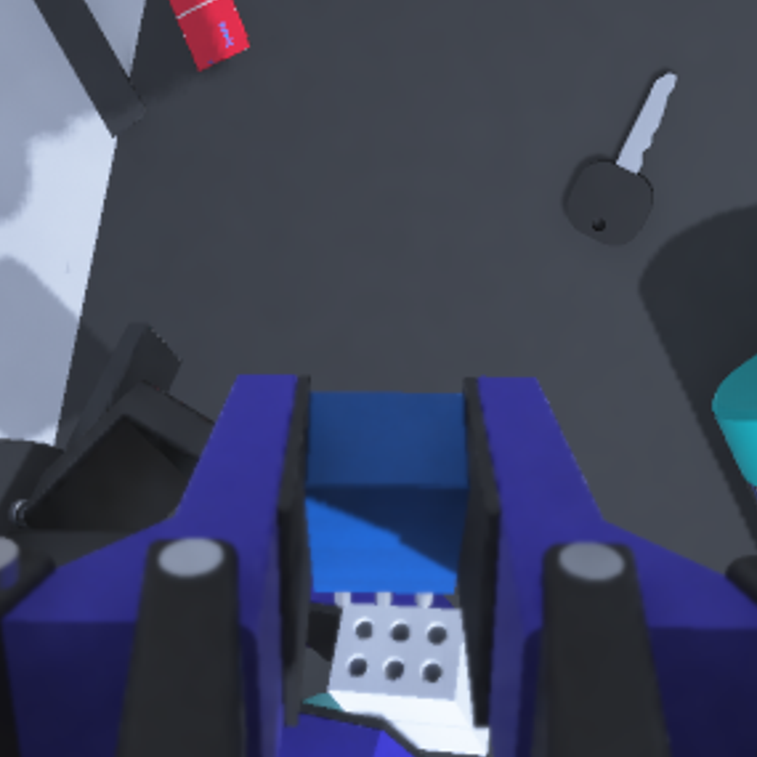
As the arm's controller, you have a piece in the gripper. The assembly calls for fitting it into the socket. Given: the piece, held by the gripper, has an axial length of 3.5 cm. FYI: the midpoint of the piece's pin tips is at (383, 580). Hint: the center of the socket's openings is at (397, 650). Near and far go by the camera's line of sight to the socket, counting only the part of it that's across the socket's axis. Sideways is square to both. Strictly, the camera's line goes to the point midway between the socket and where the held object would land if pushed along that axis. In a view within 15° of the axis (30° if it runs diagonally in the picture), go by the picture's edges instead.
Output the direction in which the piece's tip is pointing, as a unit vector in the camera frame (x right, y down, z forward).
[0.00, 0.61, 0.79]

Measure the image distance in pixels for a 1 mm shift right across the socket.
7.6

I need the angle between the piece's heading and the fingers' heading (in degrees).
59°

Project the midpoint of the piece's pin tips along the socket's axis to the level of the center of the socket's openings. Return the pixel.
(405, 618)

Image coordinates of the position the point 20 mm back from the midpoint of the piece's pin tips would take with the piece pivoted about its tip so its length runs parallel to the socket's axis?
(339, 505)

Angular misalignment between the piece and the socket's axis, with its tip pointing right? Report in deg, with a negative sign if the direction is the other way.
-12

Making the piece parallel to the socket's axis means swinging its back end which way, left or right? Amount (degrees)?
Left, 12°

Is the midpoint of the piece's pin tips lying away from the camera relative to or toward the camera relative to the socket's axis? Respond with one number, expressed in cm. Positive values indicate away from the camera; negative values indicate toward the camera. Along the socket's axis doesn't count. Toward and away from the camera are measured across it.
+0.31

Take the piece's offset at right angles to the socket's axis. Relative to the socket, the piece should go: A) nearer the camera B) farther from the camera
A

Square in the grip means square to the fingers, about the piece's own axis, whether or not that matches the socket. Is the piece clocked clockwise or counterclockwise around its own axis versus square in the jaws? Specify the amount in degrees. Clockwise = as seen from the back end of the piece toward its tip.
0°

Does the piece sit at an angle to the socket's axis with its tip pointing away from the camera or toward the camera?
Away

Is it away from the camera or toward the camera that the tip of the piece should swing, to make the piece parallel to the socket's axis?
Toward

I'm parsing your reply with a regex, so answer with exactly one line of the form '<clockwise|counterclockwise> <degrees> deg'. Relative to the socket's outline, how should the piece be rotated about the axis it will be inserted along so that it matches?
clockwise 9 deg

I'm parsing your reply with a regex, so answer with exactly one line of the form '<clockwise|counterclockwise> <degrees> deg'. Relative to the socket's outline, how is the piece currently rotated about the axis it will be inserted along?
counterclockwise 9 deg
